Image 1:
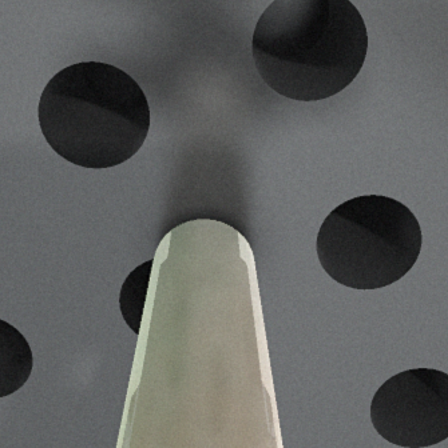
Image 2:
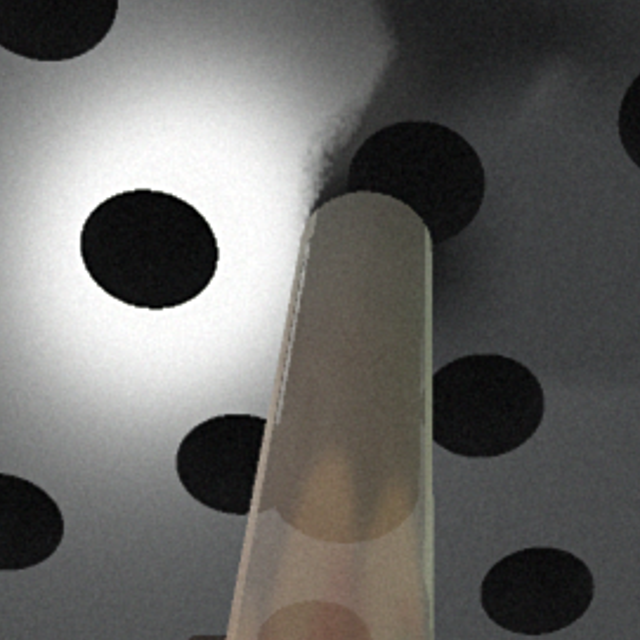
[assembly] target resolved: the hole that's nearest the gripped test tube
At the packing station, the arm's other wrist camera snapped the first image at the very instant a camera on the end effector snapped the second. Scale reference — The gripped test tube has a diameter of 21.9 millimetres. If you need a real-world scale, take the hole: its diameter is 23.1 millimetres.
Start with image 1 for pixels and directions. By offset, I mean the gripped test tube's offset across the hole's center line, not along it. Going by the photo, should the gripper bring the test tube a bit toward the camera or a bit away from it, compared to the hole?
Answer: A bit away from the camera, 11.4 mm.
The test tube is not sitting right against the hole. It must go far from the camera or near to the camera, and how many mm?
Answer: Far from the camera, by 11.4 mm.
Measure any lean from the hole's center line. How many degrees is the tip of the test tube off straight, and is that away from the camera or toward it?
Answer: 4°, away from the camera
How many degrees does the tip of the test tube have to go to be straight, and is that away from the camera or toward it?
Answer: 4°, toward the camera
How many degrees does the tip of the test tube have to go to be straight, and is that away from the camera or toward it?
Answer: 4°, toward the camera
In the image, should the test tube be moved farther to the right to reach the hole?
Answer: No
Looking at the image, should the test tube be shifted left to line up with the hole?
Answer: Yes
